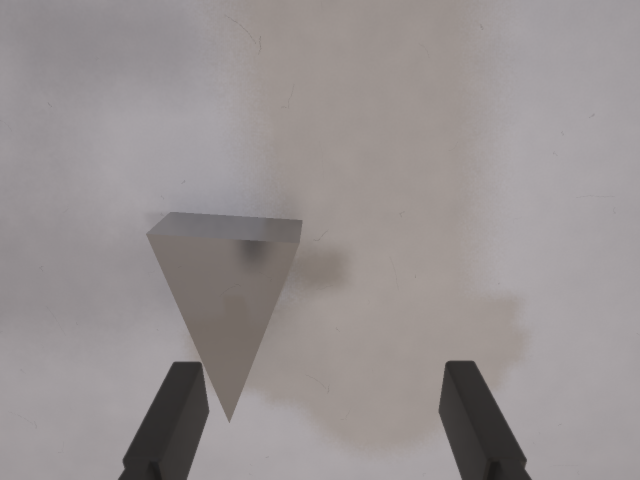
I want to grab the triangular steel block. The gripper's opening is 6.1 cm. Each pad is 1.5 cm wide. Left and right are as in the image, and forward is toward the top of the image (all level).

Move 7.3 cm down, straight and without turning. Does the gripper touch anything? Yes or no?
Yes

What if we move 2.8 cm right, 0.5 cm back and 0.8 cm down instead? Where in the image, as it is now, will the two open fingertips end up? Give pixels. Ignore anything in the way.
(315, 380) and (531, 379)

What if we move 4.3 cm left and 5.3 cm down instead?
(134, 285) and (291, 285)

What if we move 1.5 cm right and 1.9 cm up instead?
(251, 451) and (535, 451)

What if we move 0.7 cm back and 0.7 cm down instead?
(216, 387) and (430, 386)
